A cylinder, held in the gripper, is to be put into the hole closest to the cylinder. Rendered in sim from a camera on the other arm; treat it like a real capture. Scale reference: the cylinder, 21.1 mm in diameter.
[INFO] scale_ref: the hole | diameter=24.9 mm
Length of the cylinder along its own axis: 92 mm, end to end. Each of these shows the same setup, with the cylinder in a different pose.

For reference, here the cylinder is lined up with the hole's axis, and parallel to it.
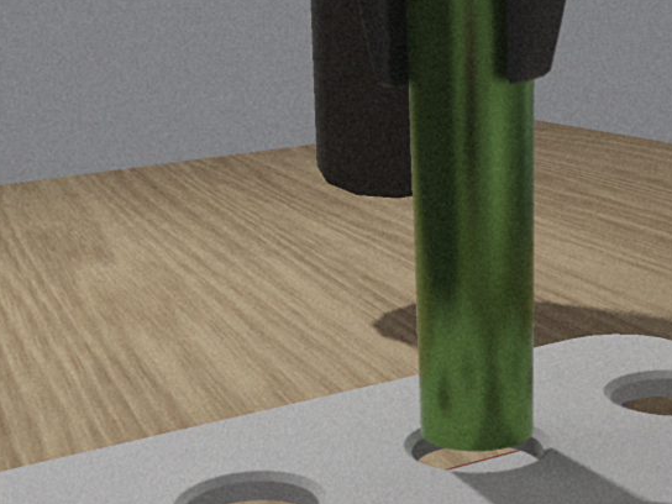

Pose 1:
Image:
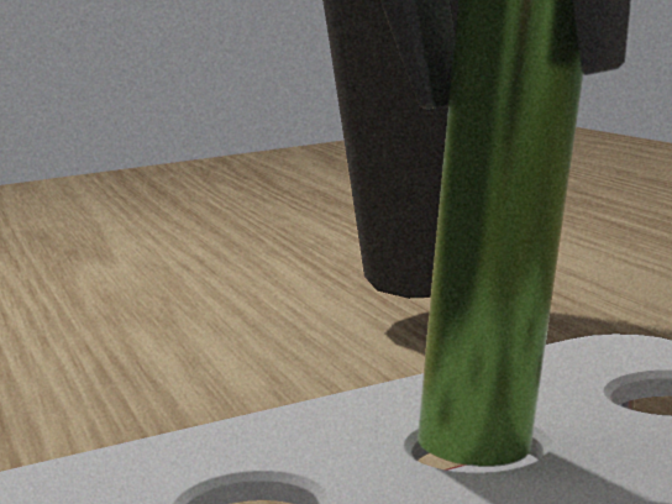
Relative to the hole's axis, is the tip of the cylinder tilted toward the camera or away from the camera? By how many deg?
Away, 3 degrees
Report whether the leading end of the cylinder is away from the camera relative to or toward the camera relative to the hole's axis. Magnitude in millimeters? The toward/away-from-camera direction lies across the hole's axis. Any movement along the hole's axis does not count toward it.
Toward, 2.8 mm
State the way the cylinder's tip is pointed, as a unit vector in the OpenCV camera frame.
[-0.02, 0.91, 0.41]

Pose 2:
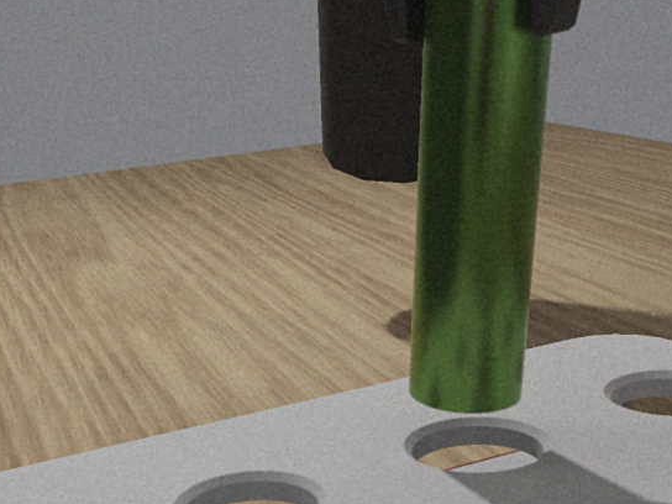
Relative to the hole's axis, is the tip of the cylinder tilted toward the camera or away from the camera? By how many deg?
Away, 2 degrees
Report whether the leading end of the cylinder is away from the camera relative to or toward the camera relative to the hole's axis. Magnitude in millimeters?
Away, 1.6 mm
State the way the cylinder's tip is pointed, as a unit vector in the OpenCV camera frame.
[0.02, 0.92, 0.40]

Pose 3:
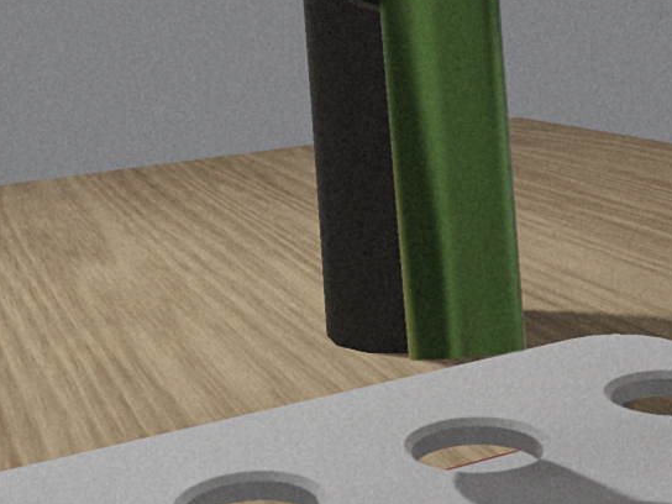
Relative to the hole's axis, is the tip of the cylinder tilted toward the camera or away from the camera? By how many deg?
Toward, 16 degrees
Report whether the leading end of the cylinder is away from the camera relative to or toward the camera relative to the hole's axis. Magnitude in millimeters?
Toward, 3.2 mm
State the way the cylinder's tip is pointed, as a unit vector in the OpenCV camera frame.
[0.10, 0.99, 0.08]

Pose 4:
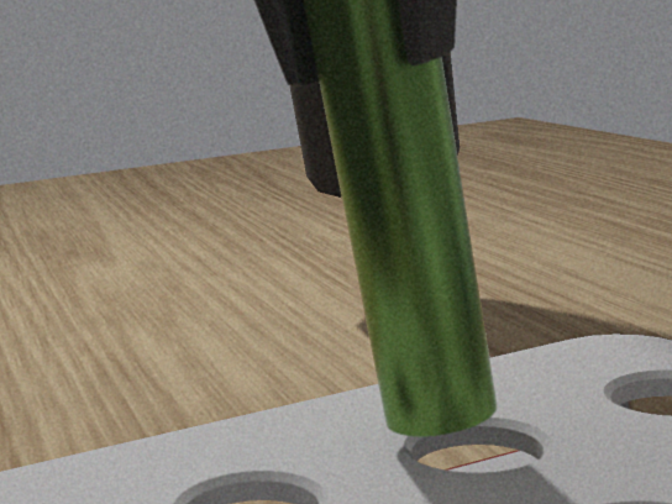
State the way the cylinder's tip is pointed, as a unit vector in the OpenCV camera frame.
[0.22, 0.92, 0.32]

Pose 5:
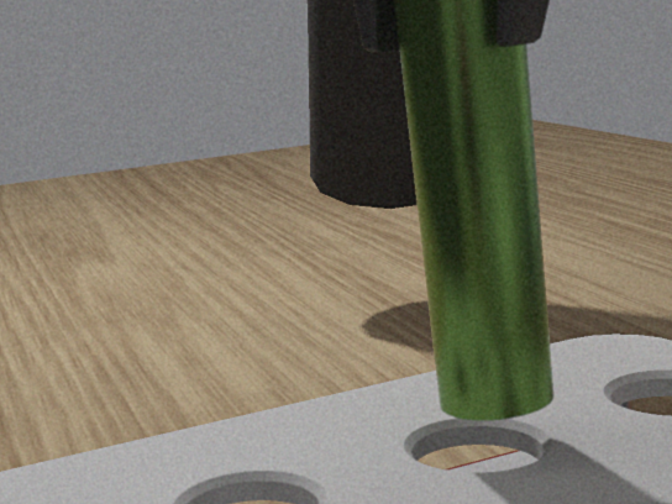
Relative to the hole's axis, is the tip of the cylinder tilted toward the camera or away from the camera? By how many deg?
0 degrees
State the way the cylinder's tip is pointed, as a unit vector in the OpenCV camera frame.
[0.17, 0.93, 0.33]

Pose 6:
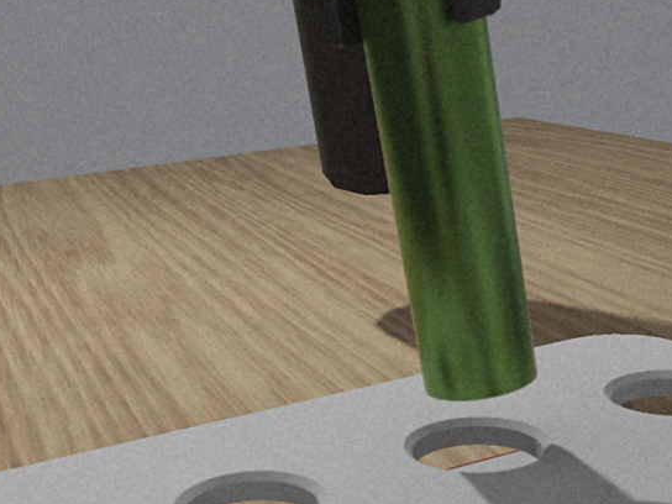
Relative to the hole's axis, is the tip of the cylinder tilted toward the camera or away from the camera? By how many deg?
0 degrees
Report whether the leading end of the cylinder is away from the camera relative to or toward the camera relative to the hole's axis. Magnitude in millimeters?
Away, 1.8 mm
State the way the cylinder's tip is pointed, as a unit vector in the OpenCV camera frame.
[0.22, 0.92, 0.31]

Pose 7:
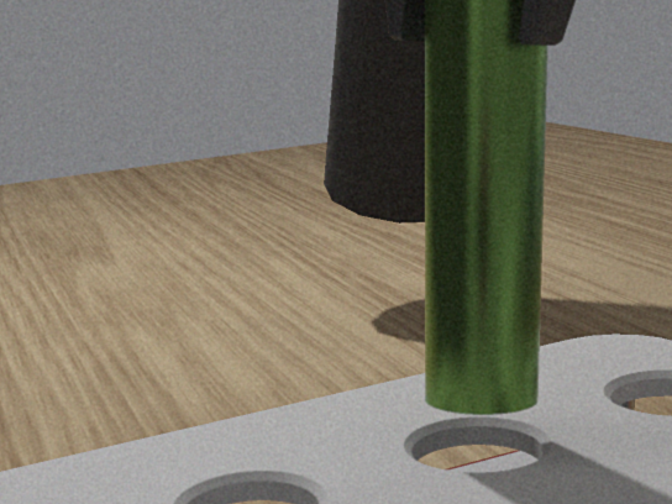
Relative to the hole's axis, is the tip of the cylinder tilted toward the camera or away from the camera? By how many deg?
Toward, 5 degrees
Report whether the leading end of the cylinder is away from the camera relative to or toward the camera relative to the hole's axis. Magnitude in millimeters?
Away, 1.7 mm
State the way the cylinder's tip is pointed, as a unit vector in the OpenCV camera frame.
[0.05, 0.96, 0.28]
